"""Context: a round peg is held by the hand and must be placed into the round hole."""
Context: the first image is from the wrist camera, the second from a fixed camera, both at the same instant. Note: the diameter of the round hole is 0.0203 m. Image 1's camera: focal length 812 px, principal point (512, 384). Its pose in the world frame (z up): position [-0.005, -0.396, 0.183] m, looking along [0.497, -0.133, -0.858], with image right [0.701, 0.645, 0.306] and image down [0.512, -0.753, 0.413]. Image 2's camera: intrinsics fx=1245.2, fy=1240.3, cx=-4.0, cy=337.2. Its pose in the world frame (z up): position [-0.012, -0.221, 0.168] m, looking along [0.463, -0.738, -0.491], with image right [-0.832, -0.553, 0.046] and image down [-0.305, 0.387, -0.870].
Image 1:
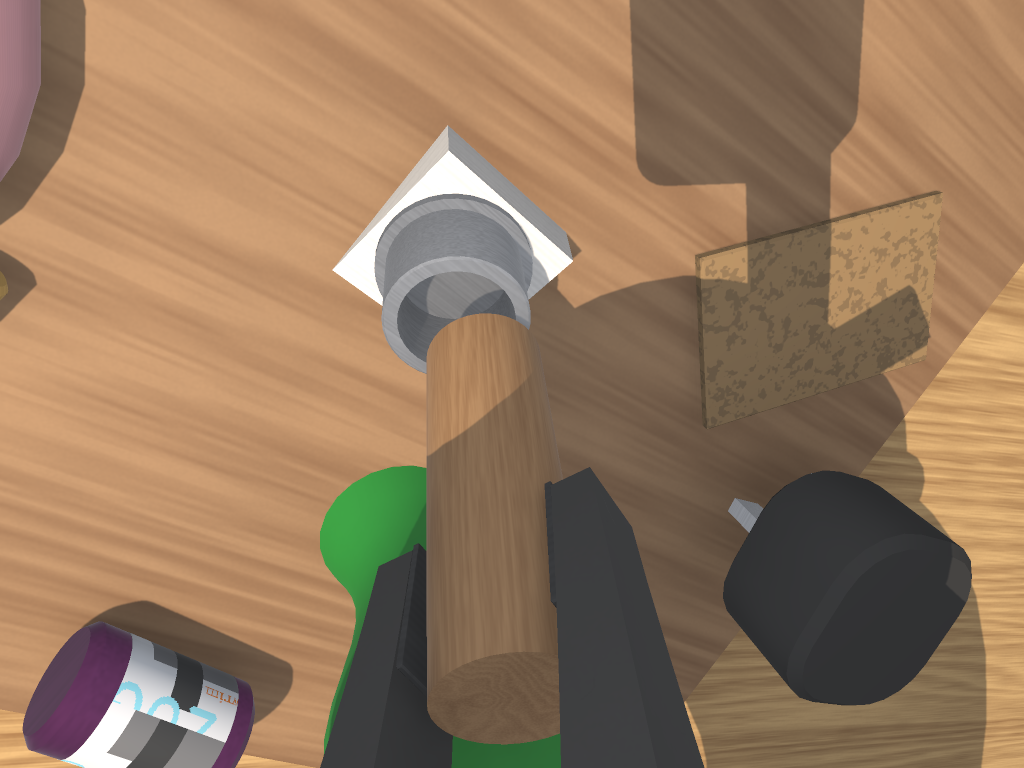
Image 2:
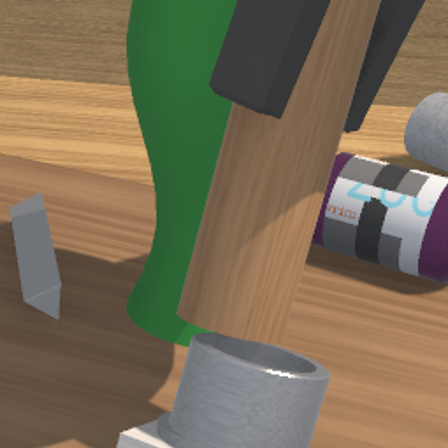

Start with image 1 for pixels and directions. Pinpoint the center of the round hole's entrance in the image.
(456, 322)
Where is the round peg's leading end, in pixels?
(483, 360)
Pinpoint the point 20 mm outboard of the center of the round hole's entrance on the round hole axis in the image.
(460, 398)
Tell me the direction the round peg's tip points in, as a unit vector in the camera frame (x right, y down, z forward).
[-0.08, -0.63, 0.77]
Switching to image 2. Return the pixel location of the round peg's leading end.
(229, 326)
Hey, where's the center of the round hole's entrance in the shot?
(261, 353)
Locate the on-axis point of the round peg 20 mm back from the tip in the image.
(258, 221)
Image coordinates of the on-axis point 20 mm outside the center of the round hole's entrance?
(291, 247)
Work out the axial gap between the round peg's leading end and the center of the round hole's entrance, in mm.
2.8
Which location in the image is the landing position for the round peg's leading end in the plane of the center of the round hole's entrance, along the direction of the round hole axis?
(225, 340)
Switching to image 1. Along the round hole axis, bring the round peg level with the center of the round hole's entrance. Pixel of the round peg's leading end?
(482, 351)
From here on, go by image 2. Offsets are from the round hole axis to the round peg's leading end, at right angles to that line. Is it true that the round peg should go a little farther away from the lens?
No
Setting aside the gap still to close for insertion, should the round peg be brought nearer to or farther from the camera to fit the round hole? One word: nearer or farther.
nearer
